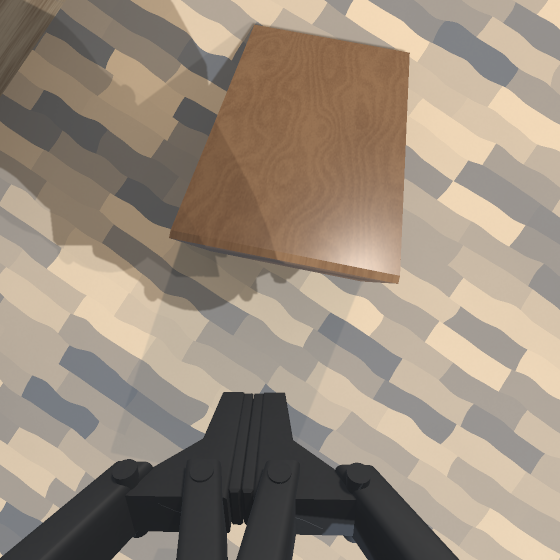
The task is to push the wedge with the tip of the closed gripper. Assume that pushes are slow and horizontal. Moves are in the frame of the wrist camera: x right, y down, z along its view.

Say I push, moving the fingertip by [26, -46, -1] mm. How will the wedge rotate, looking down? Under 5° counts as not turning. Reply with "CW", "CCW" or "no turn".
CCW
